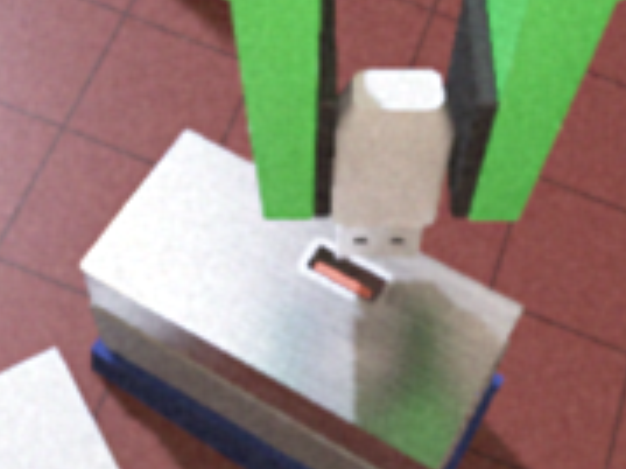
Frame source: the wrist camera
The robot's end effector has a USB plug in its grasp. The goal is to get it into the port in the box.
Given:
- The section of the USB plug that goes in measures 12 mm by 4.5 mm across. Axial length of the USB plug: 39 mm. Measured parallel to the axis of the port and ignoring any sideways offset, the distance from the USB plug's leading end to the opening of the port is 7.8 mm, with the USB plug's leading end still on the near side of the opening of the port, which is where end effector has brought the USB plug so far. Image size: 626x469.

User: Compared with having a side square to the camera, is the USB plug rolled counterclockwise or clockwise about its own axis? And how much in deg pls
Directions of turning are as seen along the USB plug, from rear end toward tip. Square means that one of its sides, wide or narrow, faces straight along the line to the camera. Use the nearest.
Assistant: counterclockwise, 9°
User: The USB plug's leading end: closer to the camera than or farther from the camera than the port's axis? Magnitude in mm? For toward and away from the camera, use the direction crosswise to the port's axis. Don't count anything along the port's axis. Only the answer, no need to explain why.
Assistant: farther, 1.5 mm
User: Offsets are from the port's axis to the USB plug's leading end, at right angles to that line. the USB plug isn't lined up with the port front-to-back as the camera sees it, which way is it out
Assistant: back, away from the camera
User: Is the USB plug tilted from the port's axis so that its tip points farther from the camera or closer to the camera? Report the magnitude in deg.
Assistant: 0°
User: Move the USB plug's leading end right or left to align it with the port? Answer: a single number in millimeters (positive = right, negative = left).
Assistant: -3.8
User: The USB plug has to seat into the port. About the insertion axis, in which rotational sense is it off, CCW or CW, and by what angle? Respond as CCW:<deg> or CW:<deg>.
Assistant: CCW:31
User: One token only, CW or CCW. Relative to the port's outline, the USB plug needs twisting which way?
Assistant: CW
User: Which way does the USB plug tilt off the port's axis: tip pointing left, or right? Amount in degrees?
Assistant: right, 1°
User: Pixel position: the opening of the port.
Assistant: (346, 273)
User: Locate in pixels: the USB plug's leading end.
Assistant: (375, 245)
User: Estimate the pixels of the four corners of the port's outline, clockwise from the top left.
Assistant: (319, 242), (389, 279), (373, 305), (303, 266)
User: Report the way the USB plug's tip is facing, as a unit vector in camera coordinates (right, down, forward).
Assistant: [0.00, 0.51, 0.86]
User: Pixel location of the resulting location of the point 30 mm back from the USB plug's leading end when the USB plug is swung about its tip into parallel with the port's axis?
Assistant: (395, 134)
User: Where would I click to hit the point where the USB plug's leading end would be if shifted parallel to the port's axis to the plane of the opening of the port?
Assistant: (371, 268)
